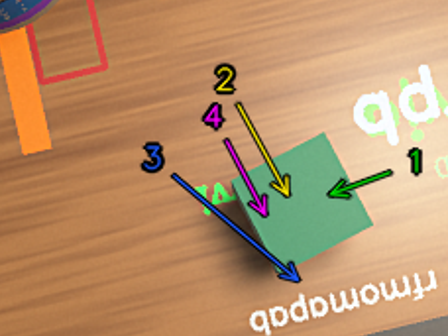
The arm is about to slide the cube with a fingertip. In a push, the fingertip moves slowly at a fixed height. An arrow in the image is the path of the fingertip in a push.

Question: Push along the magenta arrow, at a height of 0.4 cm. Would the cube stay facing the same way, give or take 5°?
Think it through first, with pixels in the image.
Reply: The push goes from (226, 140) to (264, 213).
In the image, it goes mostly down.
The center of mass is at (298, 206). Projected to the push's height, it's at (295, 209).
The push's line passes left of the center of mass.
Pushing down, left of the center of mass, turns it counterclockwise.
Answer: No
